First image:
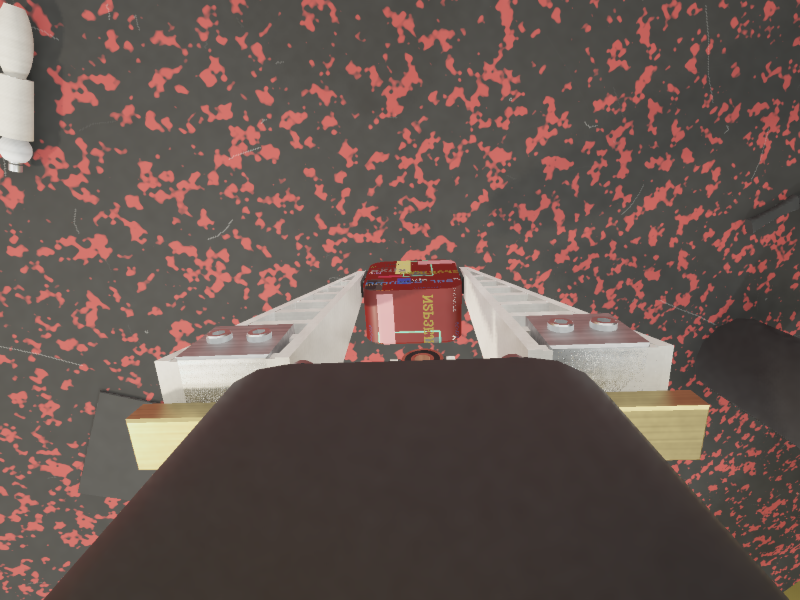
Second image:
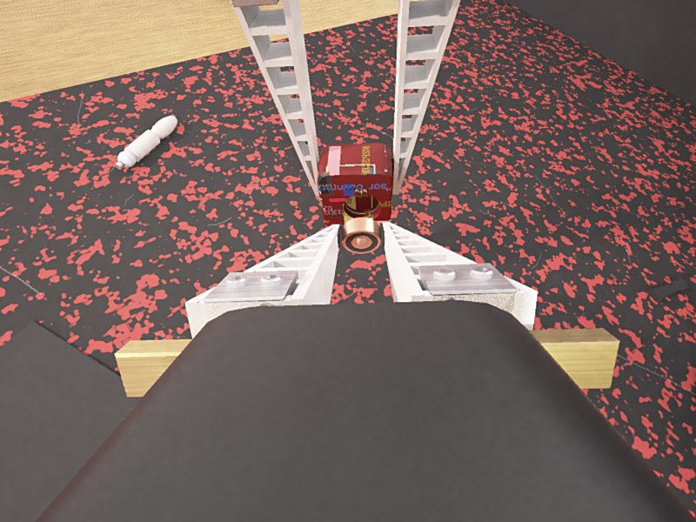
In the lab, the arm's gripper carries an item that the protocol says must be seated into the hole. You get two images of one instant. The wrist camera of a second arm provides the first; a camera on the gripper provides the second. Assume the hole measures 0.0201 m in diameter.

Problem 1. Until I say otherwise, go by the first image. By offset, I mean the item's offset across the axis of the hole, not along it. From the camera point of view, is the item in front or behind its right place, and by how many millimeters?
In front, 2.9 mm

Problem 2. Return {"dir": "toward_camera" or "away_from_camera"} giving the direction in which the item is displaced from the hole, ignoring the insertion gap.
{"dir": "toward_camera"}

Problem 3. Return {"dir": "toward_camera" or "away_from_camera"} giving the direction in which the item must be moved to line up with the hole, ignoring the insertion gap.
{"dir": "away_from_camera"}
